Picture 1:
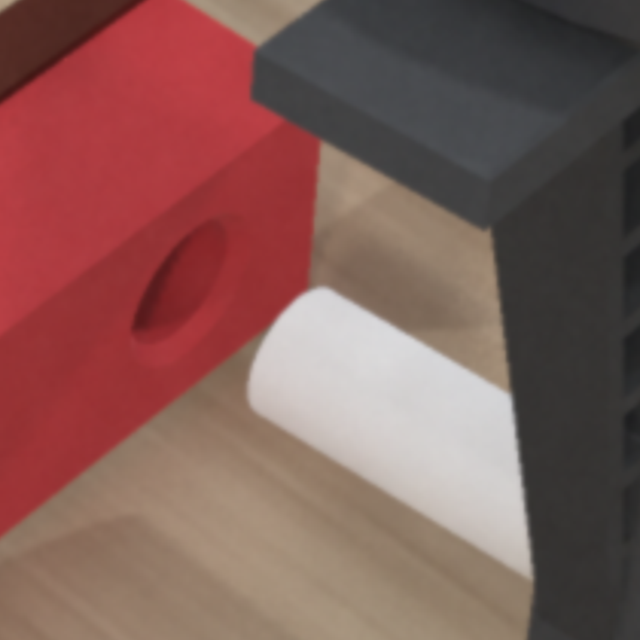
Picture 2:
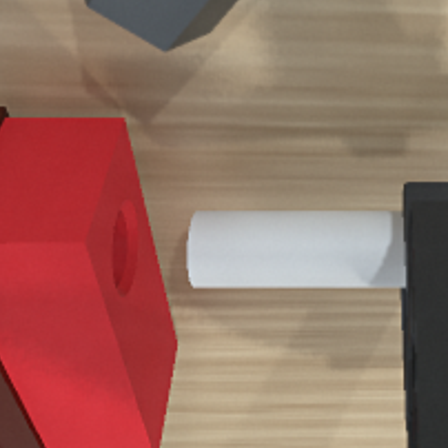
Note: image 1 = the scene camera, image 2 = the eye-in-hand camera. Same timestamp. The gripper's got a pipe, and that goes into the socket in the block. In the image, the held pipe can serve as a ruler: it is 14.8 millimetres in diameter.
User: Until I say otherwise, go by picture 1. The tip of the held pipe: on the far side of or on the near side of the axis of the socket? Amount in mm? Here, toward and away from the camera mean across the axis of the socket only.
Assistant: 0.4 mm to the near side
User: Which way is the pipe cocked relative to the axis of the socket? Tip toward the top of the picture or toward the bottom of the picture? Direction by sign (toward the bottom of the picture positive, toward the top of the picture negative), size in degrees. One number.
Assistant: 3
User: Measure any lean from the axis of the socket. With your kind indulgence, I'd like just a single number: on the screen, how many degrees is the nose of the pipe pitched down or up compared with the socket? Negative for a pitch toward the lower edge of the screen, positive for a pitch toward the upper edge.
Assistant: -3°
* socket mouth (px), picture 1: [191, 290]
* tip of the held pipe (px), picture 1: [293, 351]
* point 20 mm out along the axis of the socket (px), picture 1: [335, 388]
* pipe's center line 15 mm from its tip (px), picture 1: [408, 419]
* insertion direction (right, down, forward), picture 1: [-0.71, -0.51, 0.49]
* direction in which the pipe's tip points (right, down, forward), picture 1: [-0.73, -0.46, 0.50]
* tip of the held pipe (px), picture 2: [196, 248]
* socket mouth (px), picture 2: [126, 247]
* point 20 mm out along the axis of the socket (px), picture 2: [228, 246]
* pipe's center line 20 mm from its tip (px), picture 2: [297, 248]
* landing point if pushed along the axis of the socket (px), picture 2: [124, 249]
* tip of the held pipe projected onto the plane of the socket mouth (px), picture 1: [194, 283]
